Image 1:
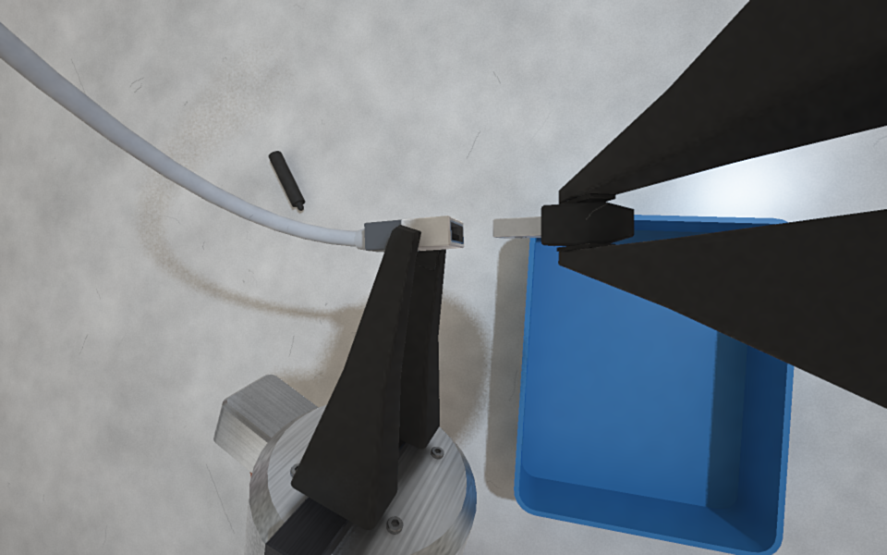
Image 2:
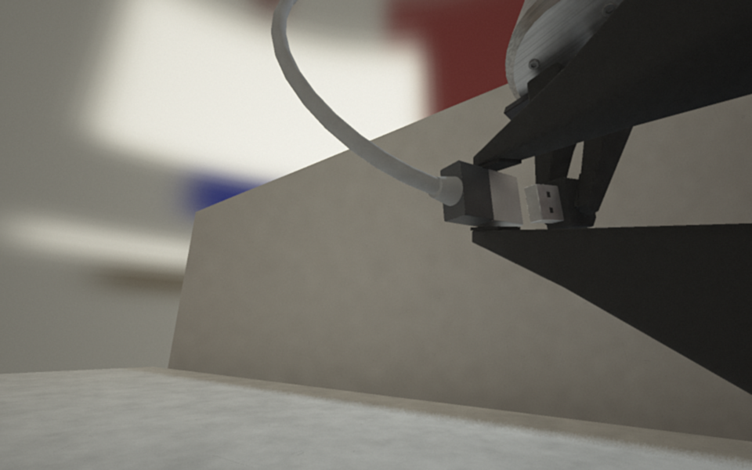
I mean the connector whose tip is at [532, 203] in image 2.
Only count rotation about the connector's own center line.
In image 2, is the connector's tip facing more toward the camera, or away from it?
toward
